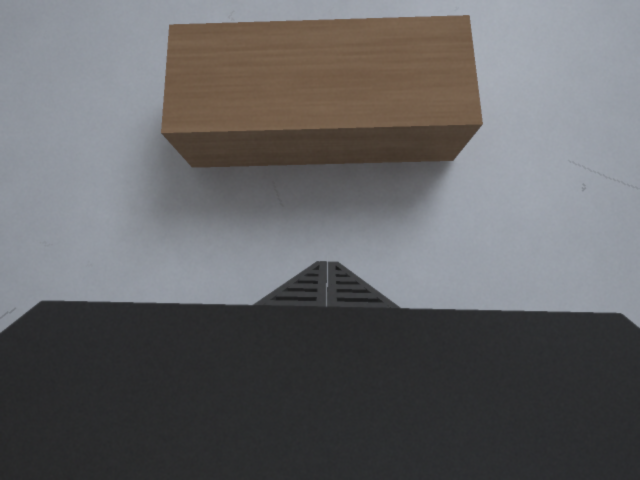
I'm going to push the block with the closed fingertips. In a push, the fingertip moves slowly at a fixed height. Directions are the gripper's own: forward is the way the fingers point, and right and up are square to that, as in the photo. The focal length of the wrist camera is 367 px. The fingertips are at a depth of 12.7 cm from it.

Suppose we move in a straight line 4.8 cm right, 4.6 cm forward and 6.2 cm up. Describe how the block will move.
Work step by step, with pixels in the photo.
The push goes from (327, 281) to (454, 83).
In the photo, it goes mostly up.
The center of mass is at (320, 97).
The push's line passes right of the center of mass.
Pushing up, right of the center of mass, turns it counterclockwise.
Answer: It slides, and turns counterclockwise by about 25° (seen from above).

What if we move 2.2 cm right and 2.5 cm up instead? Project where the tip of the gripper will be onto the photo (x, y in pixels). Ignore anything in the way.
(397, 214)

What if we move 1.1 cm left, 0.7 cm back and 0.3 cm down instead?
(292, 298)

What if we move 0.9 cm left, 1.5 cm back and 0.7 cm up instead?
(298, 285)

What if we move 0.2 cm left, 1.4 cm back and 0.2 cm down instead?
(320, 309)
